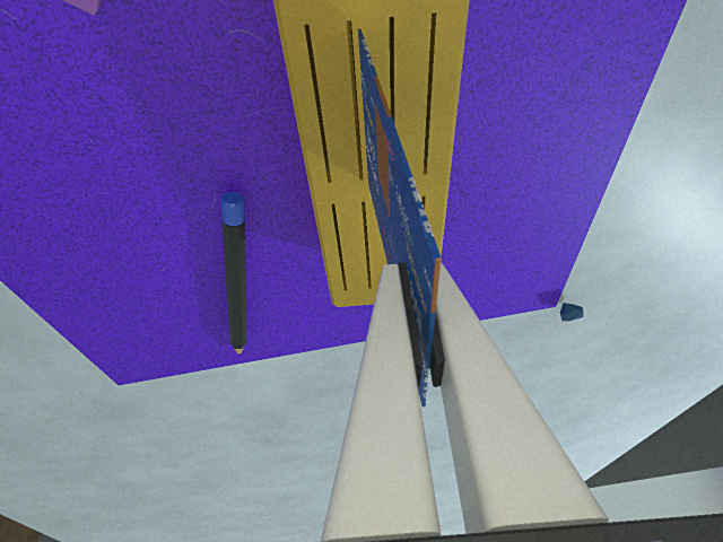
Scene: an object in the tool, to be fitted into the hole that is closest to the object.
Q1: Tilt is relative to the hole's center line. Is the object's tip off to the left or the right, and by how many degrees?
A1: The left, 4.8°

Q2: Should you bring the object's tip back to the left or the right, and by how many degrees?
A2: The right, 4.8°

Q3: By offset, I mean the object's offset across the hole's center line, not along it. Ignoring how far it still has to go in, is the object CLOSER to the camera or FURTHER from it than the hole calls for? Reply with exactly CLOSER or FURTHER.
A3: FURTHER

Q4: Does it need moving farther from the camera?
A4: No.

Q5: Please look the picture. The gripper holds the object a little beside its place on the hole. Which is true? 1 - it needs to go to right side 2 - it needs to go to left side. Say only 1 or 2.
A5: 2

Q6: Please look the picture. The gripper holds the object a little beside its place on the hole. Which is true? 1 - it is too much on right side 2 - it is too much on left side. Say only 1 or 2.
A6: 1

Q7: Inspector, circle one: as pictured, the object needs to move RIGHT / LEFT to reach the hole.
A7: Left
